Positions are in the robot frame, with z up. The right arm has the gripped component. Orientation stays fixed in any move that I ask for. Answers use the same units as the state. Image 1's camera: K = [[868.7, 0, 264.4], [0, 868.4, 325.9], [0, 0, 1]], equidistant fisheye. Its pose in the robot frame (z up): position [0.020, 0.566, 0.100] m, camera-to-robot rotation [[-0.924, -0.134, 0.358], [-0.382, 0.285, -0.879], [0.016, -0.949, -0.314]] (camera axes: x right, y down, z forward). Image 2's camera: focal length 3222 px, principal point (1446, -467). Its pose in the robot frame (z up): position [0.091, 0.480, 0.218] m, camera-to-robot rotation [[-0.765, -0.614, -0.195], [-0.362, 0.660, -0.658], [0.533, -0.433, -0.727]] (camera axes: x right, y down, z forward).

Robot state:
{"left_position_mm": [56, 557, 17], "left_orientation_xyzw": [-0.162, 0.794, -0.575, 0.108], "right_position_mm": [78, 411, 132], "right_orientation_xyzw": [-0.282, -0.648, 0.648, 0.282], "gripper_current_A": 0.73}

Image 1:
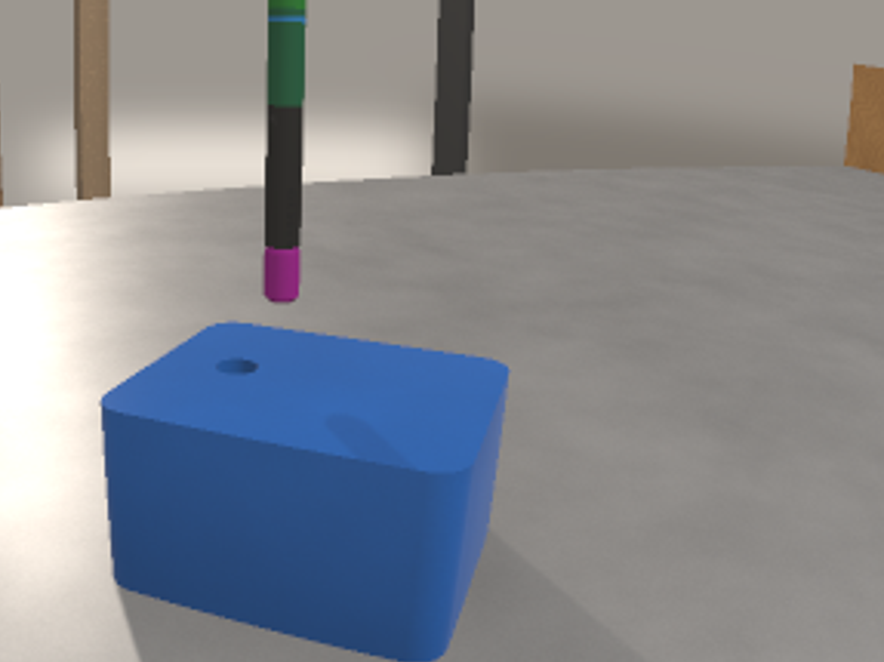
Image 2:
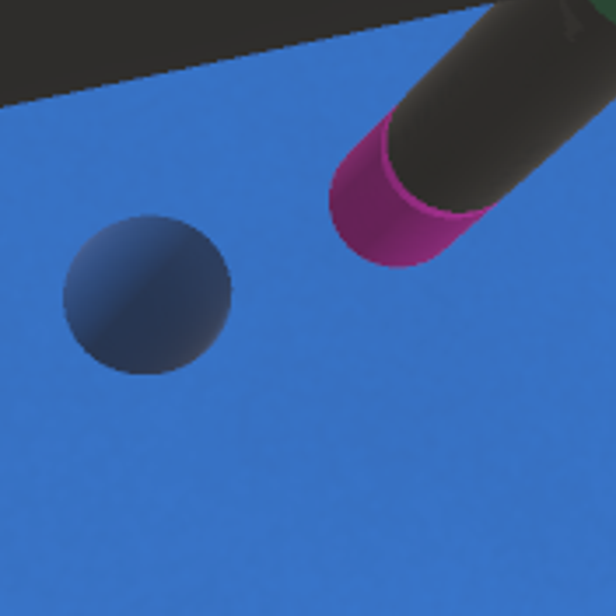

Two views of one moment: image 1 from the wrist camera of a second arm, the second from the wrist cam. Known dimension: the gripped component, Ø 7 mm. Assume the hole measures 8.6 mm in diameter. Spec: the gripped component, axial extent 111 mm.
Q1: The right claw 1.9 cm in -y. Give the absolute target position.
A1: [78, 392, 132]
